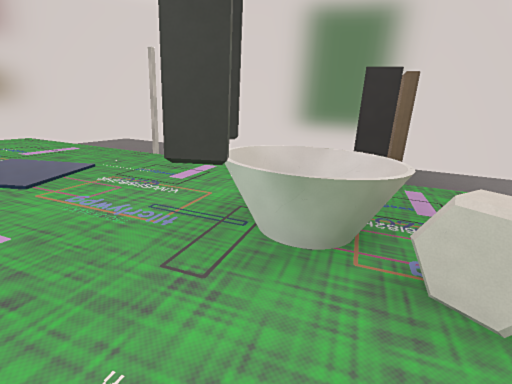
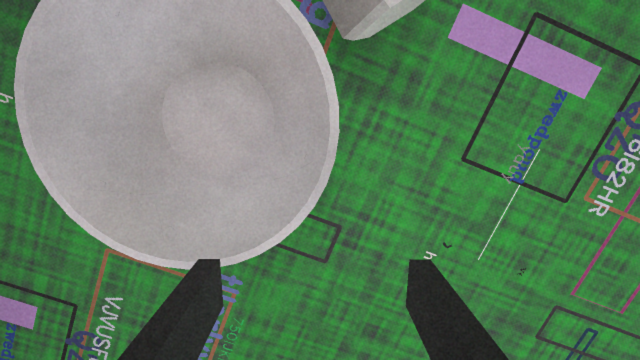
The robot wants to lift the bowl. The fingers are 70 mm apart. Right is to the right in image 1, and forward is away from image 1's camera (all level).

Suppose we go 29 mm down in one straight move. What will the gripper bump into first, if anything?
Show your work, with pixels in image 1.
Path of the gripper's tip: [213, 147] to [212, 205]
Height above the table: 59 mm to 31 mm
After 11 mm, a finger hits the bowl at [227, 156].
Answer: The bowl
